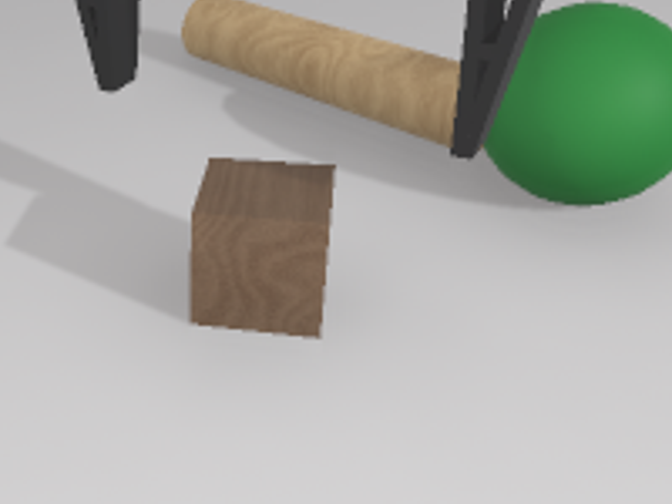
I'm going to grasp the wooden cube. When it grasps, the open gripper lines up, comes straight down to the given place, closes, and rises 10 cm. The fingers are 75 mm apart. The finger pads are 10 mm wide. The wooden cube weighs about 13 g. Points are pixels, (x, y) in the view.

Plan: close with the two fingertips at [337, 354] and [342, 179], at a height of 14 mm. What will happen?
It's held firmly, and lifts cleanly.
